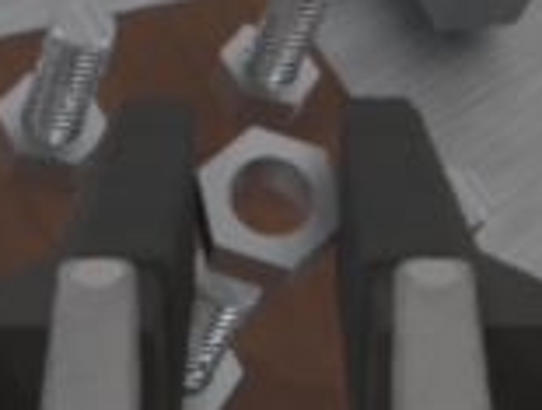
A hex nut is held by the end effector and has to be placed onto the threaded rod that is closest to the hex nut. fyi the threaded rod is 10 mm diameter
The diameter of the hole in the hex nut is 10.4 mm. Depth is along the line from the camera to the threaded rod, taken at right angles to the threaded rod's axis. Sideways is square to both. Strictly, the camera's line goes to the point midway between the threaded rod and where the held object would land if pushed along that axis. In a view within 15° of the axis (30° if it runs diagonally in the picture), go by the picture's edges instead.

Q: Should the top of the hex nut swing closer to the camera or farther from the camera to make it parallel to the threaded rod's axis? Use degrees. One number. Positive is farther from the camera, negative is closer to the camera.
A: 15
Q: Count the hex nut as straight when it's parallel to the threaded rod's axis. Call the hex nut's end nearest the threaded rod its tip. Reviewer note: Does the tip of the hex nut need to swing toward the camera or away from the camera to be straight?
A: The tip needs to swing 15° toward the camera.
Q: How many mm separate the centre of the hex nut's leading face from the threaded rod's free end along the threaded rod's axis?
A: 12.0 mm
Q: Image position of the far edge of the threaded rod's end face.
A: (241, 248)
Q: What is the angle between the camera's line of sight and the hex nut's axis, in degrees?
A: 25
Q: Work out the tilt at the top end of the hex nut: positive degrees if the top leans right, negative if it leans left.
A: -4°
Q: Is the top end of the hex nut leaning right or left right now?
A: Left
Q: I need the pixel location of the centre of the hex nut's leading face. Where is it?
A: (261, 224)
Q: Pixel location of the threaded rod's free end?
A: (227, 275)
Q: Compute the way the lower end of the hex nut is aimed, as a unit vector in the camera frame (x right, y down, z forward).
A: [-0.15, 0.57, 0.81]
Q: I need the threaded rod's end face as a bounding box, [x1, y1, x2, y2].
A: [191, 243, 261, 308]
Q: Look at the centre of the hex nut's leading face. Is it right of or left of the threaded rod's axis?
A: Right
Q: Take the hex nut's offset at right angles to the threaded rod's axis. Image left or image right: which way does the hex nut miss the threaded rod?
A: Image right
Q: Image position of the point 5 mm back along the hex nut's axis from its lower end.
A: (267, 207)
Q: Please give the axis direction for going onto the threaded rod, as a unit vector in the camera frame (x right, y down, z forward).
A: [-0.31, 0.70, 0.65]
